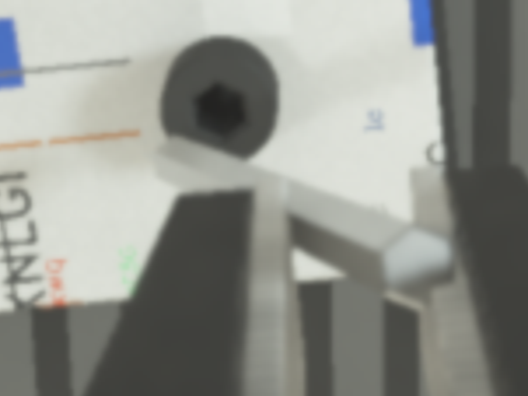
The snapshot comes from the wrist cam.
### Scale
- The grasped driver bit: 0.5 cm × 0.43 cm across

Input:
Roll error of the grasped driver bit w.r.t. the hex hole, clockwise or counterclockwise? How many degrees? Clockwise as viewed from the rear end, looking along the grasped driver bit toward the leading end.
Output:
clockwise, 1°
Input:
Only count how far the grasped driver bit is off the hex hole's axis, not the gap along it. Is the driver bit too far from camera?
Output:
Yes
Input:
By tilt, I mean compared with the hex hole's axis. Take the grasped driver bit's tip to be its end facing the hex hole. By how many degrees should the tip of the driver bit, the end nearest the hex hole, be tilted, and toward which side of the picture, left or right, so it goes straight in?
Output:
12° to the right
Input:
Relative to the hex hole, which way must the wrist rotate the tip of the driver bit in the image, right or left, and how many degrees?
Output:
Right, 12 degrees
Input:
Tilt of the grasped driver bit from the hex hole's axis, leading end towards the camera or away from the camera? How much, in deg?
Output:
away, 17°
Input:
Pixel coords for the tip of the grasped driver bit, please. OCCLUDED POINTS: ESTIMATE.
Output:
(176, 161)
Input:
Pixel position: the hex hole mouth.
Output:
(218, 112)
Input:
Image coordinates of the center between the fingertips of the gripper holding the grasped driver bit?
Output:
(354, 262)
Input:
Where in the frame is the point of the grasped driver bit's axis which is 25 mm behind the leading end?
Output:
(233, 186)
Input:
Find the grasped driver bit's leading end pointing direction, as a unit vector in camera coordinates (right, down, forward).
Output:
[-0.27, -0.04, 0.96]
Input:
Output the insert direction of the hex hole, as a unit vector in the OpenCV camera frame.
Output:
[-0.02, -0.29, 0.96]
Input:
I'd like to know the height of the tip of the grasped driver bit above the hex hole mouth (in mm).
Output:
3.7 mm
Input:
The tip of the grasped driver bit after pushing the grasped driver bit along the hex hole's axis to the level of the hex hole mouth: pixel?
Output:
(179, 148)
